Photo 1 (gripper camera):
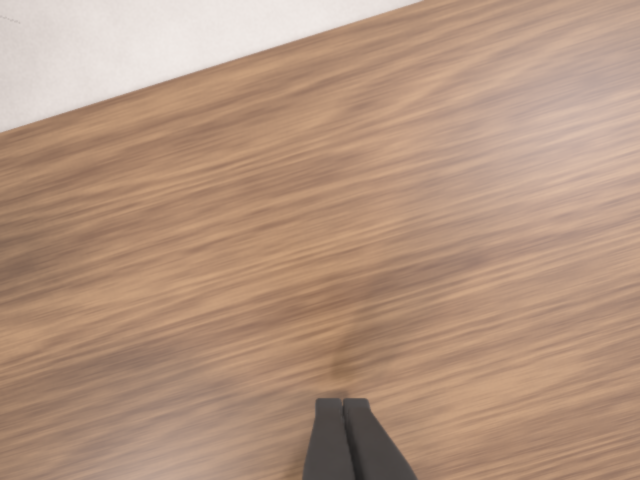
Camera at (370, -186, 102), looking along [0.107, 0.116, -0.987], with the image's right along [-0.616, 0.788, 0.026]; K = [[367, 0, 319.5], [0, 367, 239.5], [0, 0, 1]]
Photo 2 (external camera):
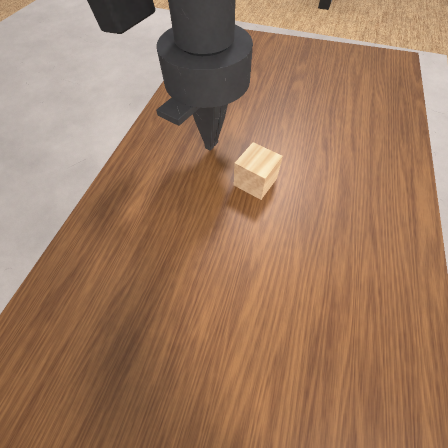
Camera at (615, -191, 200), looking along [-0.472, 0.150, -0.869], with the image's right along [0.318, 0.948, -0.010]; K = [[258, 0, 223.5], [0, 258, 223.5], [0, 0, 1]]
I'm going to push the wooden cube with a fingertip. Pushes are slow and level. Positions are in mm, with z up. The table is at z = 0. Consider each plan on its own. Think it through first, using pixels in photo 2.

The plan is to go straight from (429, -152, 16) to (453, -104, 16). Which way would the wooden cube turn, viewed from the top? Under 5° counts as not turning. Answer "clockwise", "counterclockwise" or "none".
Center of mass: (257, 171)
Path: (202, 150) to (257, 155)
Looking along the push, its line passes 19 mm left of the center of mass.
Pushing on the left turns it clockwise.
Answer: clockwise

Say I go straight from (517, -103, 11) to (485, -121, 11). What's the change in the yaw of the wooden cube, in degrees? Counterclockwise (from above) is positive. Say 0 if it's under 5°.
Center of mass: (257, 171)
Path: (287, 210) to (253, 188)
Looking along the push, its line passes 15 mm left of the center of mass.
Pushing on the left turns it clockwise.
Answer: -27

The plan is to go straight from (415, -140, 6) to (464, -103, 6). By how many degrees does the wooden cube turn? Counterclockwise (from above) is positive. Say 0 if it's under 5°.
Center of mass: (257, 171)
Path: (211, 145) to (262, 170)
Looking along the push, its line passes 12 mm left of the center of mass.
Pushing on the left turns it clockwise.
Answer: -24
